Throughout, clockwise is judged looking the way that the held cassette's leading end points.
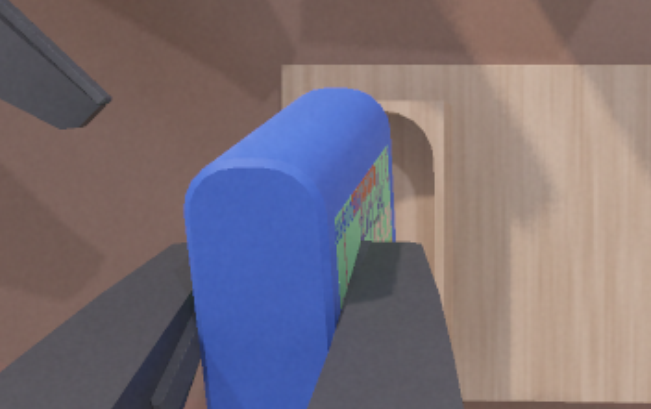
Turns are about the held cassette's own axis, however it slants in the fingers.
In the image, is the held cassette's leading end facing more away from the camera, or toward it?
away

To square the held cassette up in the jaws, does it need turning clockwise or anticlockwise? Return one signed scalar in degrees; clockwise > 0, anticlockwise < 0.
0
